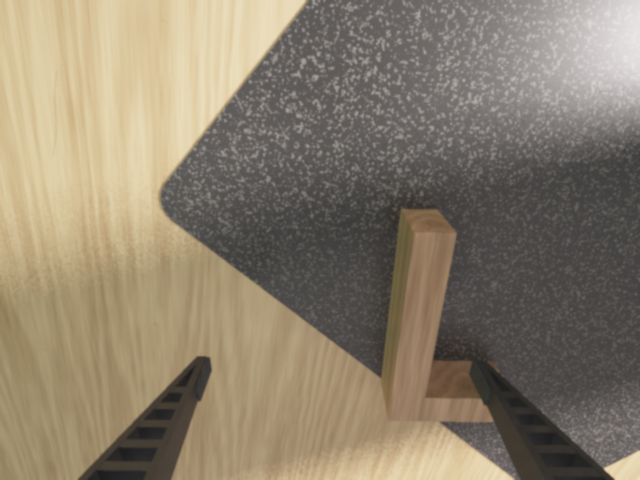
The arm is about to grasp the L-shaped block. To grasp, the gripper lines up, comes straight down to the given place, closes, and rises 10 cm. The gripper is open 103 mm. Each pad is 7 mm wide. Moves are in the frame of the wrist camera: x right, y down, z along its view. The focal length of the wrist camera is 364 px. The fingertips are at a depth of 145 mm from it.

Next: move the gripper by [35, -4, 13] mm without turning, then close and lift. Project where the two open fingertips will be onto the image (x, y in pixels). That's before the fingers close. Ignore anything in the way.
[301, 344] and [538, 348]

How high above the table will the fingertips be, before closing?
15 mm

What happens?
It's held firmly, and lifts cleanly.
